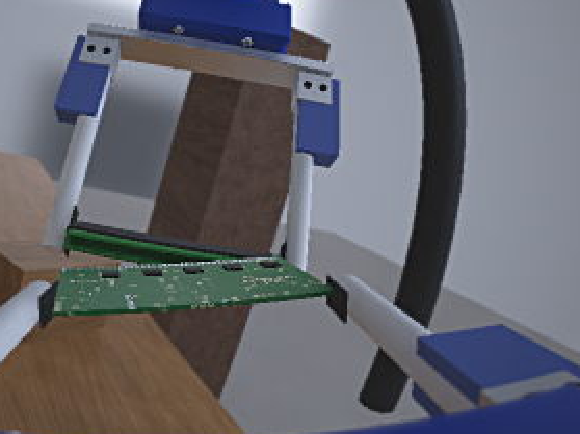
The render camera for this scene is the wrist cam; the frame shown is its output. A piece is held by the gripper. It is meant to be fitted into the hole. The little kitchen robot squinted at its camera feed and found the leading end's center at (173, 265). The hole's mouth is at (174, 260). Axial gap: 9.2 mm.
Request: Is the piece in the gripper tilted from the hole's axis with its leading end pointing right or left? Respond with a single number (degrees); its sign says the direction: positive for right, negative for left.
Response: -11

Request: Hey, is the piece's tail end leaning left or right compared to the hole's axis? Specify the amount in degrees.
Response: 11 degrees right

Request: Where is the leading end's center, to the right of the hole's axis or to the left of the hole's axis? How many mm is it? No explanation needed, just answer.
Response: 0.2 mm left

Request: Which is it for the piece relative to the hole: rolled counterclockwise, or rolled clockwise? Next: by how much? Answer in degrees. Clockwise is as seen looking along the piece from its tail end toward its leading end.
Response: 11 degrees counterclockwise

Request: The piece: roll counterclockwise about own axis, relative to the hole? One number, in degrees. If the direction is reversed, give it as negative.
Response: 11

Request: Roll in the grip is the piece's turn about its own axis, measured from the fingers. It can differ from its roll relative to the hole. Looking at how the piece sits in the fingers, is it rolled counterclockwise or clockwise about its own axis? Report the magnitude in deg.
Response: 0 degrees

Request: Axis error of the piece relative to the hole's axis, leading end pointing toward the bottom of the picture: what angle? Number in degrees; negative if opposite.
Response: -3

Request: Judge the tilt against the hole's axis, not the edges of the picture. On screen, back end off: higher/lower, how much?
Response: Lower, 3°

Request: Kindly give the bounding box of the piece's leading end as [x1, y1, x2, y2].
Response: [66, 256, 274, 272]

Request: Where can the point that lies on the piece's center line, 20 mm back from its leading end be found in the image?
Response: (183, 279)

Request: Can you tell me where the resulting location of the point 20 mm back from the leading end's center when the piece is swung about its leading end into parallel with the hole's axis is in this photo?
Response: (171, 276)
